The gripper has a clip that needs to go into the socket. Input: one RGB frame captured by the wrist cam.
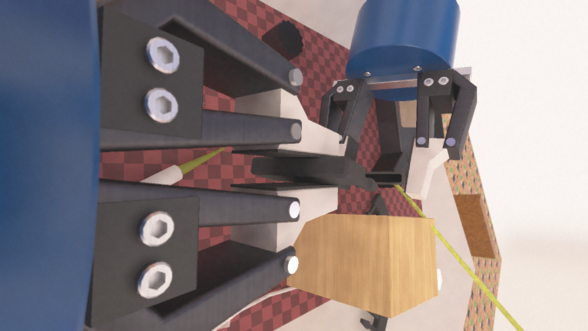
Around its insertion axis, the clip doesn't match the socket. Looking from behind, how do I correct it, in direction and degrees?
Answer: Counter-clockwise by 1.9°
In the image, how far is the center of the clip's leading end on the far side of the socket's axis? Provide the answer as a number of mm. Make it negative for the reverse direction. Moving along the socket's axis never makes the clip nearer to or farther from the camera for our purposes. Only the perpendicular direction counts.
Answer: -1
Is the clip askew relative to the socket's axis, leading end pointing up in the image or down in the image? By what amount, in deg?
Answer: 10.8° down
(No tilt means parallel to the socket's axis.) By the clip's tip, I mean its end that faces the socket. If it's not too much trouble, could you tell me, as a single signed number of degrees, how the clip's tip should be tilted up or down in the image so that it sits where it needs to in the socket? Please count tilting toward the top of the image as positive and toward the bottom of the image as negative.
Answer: +10.8°
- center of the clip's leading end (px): (342, 185)
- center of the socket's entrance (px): (369, 178)
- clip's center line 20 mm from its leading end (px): (323, 177)
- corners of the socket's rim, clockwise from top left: (340, 173), (401, 173), (401, 182), (340, 181)
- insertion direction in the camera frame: [0.56, 0.03, 0.83]
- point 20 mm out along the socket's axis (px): (357, 178)
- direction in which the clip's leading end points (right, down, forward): [0.54, 0.22, 0.81]
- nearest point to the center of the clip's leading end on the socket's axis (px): (340, 178)
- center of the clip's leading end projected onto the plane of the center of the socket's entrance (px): (371, 183)
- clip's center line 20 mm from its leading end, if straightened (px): (323, 186)
